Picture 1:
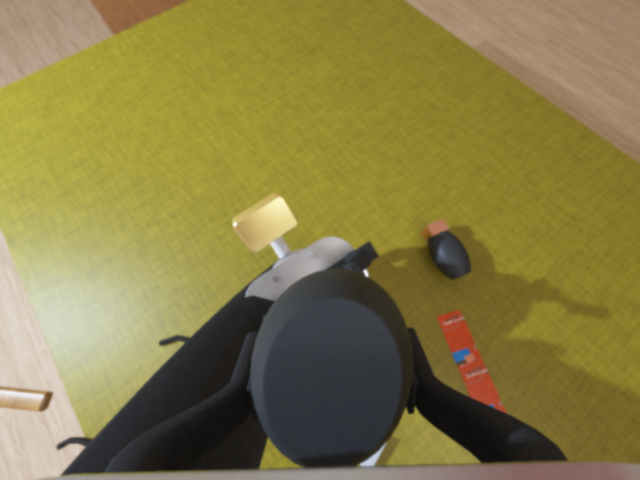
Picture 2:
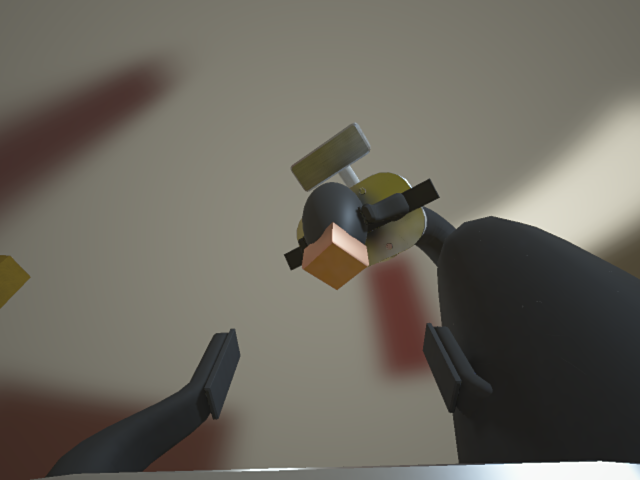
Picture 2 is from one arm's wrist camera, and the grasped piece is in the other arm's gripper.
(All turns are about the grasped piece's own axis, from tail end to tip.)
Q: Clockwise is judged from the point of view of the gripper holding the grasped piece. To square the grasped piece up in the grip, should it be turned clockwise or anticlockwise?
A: anticlockwise

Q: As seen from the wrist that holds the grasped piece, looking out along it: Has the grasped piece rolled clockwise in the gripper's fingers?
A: yes

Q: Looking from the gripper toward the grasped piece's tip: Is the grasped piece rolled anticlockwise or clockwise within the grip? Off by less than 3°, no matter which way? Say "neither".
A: clockwise

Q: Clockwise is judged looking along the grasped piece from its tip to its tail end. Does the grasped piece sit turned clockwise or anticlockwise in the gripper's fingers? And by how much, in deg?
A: 17° anticlockwise
